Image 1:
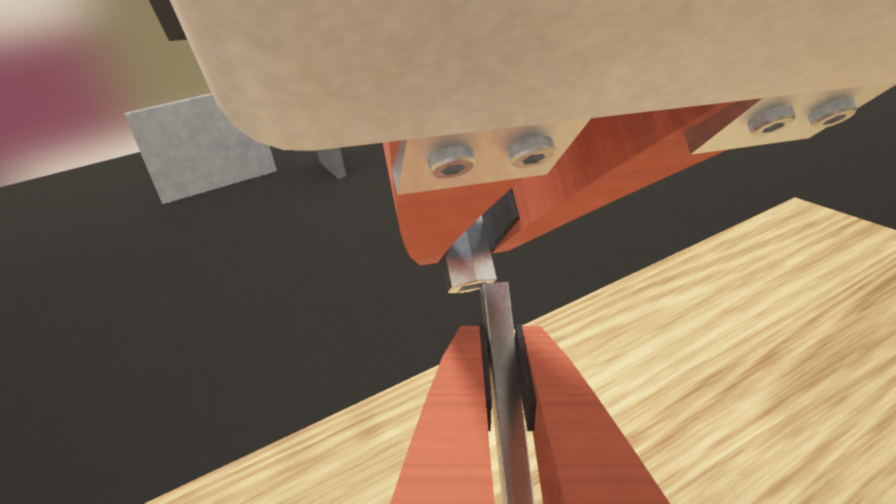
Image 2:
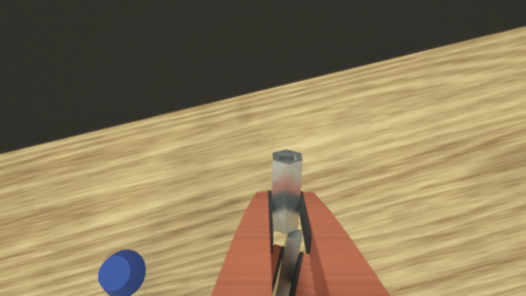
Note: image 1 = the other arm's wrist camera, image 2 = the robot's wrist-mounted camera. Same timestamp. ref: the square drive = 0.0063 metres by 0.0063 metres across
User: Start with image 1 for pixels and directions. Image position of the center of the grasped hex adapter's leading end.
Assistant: (472, 286)
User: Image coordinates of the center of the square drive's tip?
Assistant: (493, 285)
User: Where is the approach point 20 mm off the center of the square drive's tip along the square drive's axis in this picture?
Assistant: (485, 211)
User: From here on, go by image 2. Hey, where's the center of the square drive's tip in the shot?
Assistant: (294, 233)
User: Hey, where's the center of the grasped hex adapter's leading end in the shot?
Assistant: (283, 224)
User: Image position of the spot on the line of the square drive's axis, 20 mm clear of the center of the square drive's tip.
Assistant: (303, 194)
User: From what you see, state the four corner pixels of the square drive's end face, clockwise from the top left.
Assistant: (287, 227), (301, 230), (302, 239), (287, 237)
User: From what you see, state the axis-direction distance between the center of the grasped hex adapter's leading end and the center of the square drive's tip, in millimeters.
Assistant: 0.9 mm
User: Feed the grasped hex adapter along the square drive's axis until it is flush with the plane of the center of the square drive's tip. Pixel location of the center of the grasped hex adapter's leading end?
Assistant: (283, 226)
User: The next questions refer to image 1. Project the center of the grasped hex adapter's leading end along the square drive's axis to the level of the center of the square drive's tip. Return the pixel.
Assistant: (472, 290)
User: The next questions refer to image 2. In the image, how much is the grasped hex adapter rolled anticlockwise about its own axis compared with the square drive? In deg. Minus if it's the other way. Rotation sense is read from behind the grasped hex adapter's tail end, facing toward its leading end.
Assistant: +4
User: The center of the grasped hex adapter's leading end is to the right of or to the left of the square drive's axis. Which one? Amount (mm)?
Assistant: Left, 5.4 mm
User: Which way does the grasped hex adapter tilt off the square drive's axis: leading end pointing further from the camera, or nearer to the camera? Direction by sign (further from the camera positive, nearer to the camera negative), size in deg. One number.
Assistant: +2
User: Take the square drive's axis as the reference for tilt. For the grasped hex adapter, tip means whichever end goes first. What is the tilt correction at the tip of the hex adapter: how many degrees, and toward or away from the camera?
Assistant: 2° toward the camera
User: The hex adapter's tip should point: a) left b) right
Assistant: a
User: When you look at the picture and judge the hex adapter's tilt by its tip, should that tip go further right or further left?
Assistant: The tip should go further left.
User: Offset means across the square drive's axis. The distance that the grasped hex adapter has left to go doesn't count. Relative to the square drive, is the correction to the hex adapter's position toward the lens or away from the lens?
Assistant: Toward the lens
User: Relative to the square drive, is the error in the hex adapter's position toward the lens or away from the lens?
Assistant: Away from the lens
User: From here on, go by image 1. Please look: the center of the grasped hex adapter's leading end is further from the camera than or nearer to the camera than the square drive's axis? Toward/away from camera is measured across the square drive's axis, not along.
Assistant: Further
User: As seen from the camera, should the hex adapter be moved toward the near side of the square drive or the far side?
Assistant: near
